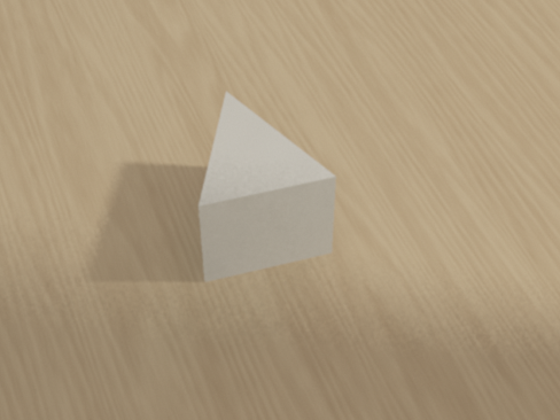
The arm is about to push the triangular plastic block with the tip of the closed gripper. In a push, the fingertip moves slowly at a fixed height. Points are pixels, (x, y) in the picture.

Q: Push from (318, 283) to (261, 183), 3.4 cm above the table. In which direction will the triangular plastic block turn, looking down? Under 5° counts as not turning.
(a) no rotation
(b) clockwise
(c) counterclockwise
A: a

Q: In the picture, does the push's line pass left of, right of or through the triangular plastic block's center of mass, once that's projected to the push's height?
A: Through it

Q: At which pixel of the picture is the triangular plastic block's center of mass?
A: (254, 195)

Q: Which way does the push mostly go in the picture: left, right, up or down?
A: up
